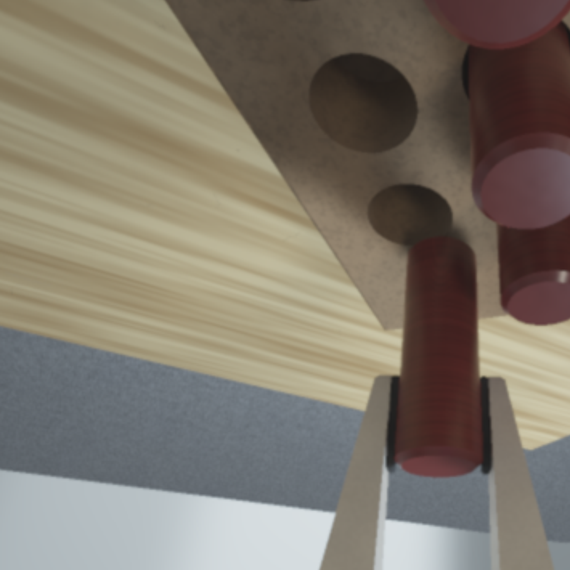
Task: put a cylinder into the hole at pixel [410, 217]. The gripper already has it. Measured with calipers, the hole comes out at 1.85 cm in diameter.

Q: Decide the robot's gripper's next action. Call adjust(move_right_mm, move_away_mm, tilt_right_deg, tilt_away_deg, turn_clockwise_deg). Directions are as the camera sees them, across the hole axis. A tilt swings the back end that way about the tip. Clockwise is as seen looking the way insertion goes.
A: adjust(-7.4, -10.4, 0, 0, 0)
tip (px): (441, 256)
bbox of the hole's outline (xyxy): [367, 183, 452, 245]
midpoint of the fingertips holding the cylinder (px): (439, 379)
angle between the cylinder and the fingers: 0.0°
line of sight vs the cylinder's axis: 49.3°
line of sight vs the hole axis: 45.5°
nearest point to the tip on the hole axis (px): (409, 223)
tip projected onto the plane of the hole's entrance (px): (441, 250)
